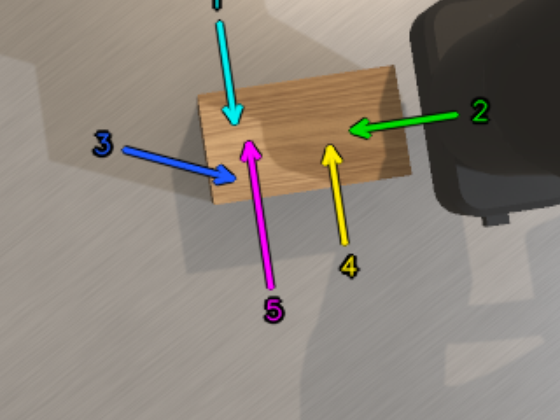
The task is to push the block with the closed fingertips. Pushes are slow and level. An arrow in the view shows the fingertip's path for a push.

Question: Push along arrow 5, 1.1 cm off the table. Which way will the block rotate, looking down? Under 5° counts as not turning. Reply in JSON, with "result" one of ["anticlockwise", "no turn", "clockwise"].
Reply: {"result": "clockwise"}

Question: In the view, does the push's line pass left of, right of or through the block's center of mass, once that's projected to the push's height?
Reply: Left of it

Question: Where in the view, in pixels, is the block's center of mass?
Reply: [297, 137]

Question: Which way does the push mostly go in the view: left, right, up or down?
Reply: up
